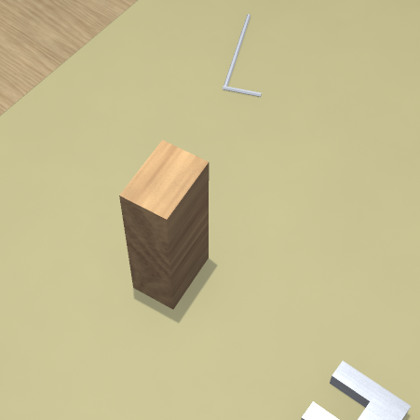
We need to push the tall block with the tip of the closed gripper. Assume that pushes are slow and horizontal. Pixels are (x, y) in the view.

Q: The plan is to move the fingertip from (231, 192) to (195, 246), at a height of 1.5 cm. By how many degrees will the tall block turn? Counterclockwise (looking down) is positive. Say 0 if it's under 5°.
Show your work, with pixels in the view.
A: In the view, it goes mostly down.
The center of mass is at (168, 229). Projected to the push's height, it's at (170, 261).
The push's line passes right of the center of mass.
Pushing down, right of the center of mass, turns it clockwise.
Answer: -8
